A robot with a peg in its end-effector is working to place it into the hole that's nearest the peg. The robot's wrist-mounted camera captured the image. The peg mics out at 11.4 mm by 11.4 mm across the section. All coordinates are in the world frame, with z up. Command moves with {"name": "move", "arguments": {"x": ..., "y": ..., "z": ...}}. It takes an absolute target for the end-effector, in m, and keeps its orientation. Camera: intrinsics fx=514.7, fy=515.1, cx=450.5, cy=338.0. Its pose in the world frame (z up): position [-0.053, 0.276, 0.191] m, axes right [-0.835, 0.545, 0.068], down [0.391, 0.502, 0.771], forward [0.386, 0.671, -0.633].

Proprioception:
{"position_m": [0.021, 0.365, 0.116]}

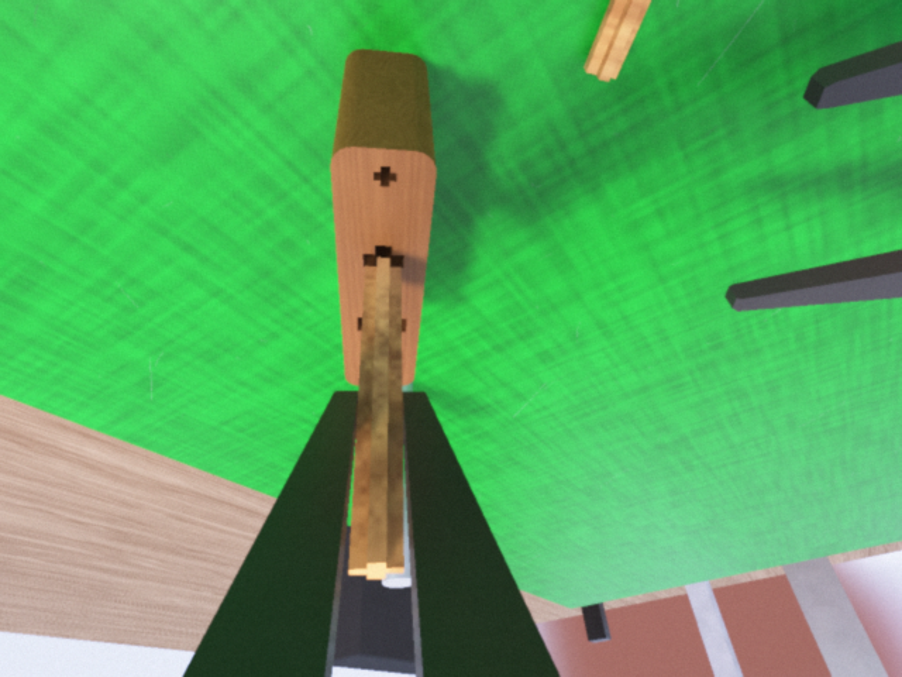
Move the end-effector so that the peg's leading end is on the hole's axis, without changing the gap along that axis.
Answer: {"name": "move", "arguments": {"x": 0.021, "y": 0.365, "z": 0.116}}
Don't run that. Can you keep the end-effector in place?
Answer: {"name": "move", "arguments": {"x": 0.021, "y": 0.365, "z": 0.116}}
